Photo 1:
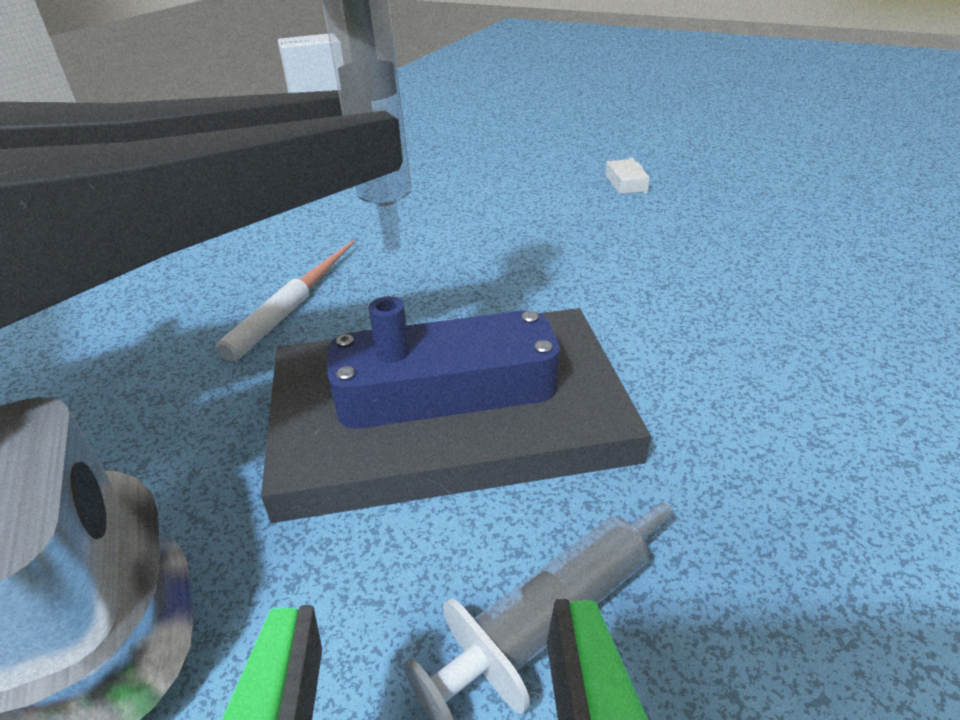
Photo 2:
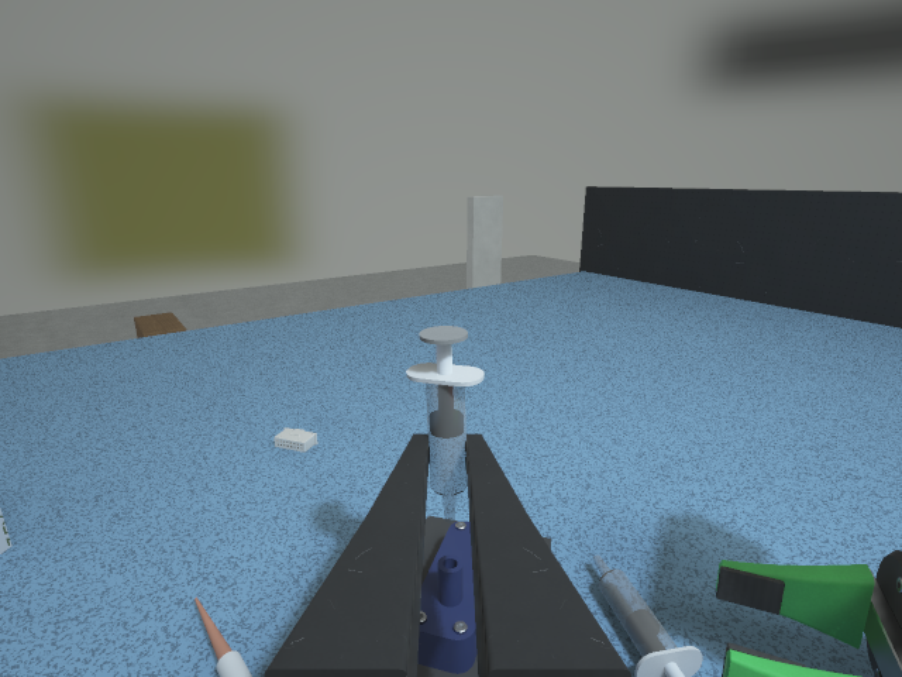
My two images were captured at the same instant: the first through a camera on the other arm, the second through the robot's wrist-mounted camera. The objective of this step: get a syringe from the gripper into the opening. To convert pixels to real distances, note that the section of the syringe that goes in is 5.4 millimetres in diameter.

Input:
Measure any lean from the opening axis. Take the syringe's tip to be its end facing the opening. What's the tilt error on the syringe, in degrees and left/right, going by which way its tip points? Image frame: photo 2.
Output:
2° right

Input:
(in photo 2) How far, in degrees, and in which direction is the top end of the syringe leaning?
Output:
2° to the left

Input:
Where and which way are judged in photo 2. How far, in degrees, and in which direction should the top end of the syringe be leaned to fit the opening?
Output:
2° to the right

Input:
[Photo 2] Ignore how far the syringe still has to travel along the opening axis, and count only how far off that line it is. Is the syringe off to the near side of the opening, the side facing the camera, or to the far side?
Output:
far

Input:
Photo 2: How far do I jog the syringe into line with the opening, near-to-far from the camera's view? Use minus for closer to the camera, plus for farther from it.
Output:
-4.4 mm
